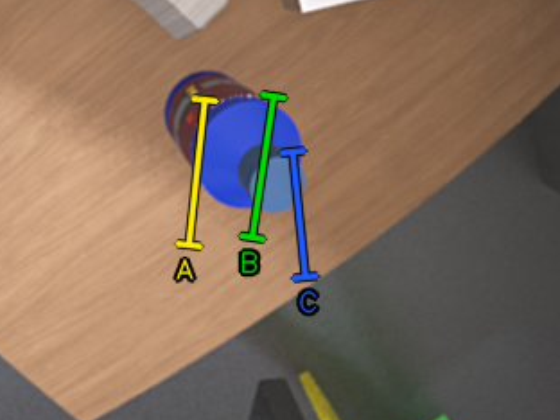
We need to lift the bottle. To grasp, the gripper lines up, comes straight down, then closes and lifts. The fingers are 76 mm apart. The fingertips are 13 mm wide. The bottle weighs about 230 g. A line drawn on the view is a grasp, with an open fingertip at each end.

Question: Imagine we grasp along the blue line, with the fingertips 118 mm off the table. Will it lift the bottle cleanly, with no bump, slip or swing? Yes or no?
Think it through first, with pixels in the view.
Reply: Open fingertips: (292, 151) and (305, 277)
Way in: a finger hits the bottle at (293, 167).
Answer: No
